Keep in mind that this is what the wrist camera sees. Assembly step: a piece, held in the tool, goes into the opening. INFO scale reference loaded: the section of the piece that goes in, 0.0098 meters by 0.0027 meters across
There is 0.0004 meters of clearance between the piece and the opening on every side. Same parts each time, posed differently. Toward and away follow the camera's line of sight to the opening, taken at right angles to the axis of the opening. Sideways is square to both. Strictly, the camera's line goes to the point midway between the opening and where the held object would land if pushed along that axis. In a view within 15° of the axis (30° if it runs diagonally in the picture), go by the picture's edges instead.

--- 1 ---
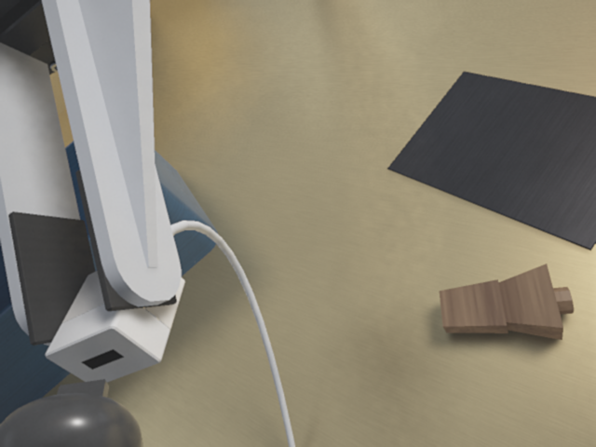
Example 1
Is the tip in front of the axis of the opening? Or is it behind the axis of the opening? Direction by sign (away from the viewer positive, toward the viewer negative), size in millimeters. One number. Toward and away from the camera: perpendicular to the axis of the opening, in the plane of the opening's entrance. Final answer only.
1

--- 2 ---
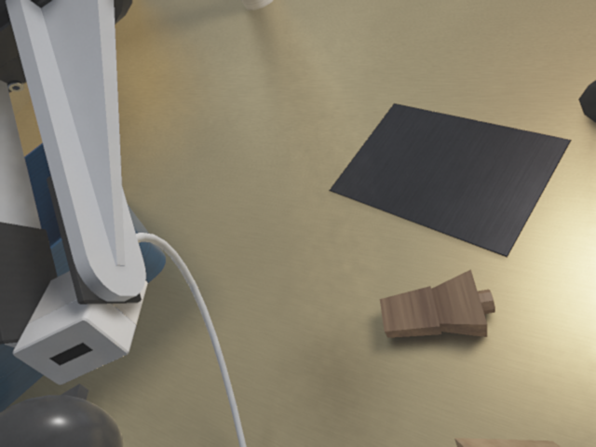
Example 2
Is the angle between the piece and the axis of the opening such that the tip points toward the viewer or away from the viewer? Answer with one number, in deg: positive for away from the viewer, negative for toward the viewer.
5
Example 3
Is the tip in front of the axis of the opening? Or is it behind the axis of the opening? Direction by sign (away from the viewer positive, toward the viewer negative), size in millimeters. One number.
0

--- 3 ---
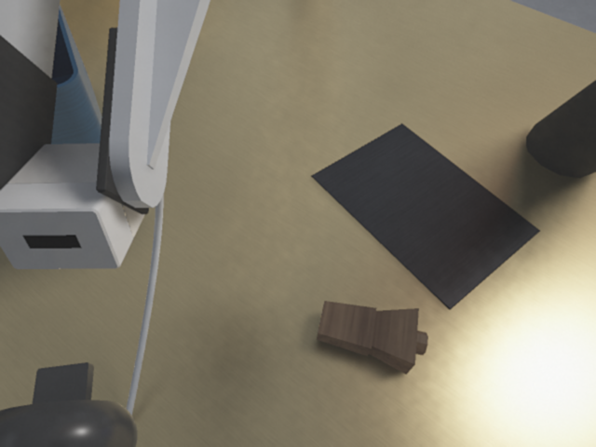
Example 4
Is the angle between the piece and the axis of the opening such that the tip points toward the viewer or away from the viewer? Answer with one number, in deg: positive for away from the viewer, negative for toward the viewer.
-14
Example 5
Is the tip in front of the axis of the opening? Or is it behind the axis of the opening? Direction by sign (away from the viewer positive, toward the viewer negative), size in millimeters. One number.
13

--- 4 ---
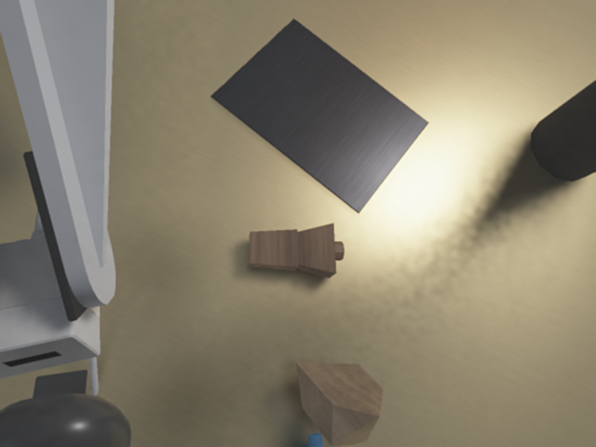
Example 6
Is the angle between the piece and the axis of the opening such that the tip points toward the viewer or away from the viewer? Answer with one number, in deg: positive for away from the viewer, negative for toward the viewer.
6

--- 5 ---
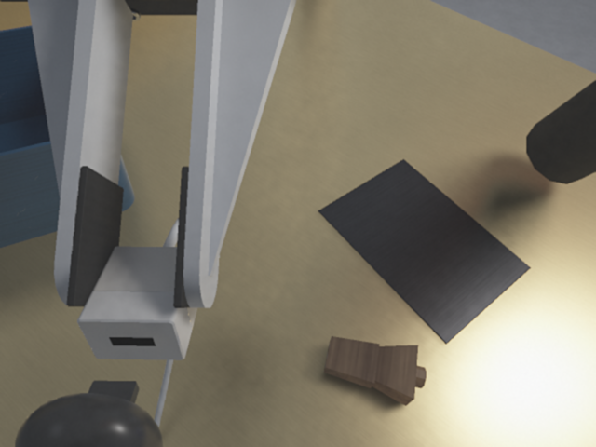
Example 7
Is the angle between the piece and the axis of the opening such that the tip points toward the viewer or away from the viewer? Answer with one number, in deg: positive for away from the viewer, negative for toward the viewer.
0
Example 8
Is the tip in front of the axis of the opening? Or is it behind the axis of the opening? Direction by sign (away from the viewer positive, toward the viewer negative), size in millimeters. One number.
0
